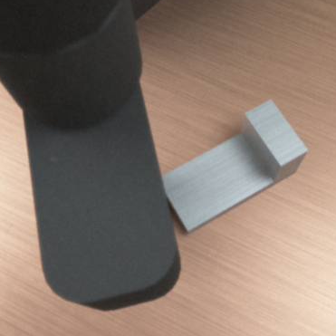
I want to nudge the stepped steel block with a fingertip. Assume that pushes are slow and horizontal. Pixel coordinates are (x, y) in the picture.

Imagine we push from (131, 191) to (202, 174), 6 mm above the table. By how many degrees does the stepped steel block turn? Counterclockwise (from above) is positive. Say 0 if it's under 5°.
0
